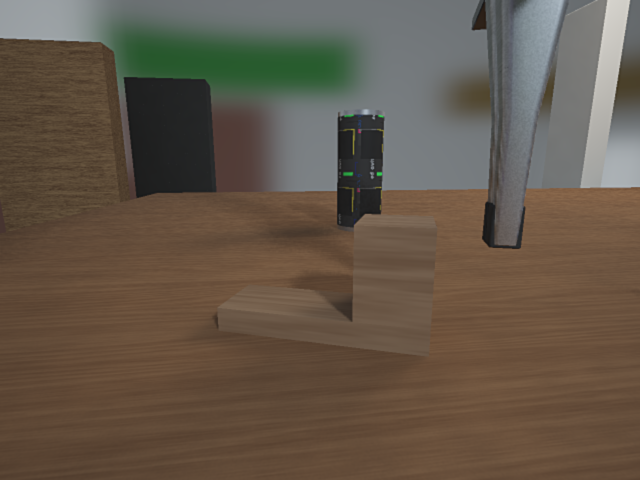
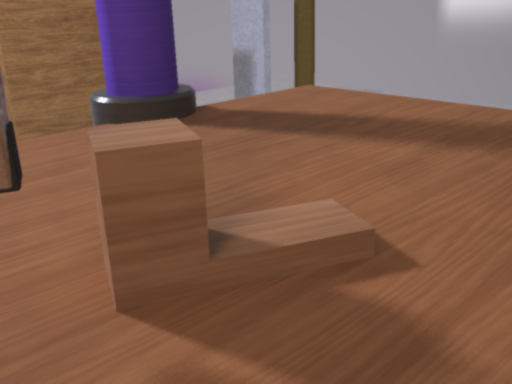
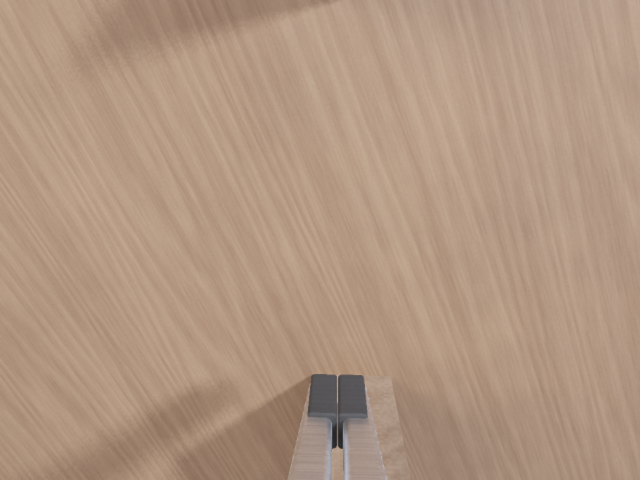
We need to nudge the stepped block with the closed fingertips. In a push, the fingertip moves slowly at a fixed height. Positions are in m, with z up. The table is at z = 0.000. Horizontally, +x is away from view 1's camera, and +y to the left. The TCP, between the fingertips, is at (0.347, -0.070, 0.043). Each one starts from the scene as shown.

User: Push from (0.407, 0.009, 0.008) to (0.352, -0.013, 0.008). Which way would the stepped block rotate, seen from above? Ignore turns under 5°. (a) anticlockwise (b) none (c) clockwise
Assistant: a

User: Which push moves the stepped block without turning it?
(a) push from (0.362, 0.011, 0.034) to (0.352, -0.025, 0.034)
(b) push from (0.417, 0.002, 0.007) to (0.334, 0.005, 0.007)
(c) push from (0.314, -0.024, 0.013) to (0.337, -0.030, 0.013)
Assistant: (a)

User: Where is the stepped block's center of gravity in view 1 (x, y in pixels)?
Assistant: (361, 289)

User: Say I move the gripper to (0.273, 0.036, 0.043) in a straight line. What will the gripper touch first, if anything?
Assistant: The stepped block

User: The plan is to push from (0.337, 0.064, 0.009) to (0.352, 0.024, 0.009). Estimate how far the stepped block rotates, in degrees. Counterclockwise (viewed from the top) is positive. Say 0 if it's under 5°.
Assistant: -15

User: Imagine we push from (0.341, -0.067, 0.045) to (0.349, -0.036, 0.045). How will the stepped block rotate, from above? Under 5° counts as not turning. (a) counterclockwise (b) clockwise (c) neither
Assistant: c

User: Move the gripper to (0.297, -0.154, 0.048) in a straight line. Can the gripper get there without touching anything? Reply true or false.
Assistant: true

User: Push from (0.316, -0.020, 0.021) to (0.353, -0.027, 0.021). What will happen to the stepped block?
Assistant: It slides, and turns counterclockwise by about 25° (seen from above).

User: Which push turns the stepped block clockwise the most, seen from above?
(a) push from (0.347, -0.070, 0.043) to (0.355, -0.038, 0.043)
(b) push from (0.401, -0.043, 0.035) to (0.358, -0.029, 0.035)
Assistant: (b)

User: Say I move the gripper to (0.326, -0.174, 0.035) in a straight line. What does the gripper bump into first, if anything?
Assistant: Nothing

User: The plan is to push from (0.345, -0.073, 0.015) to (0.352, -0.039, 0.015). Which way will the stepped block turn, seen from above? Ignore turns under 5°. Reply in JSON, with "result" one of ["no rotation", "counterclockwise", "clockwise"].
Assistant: {"result": "no rotation"}

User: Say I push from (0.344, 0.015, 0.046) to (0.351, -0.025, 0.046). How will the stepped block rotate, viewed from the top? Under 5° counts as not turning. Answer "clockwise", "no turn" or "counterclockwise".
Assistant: counterclockwise
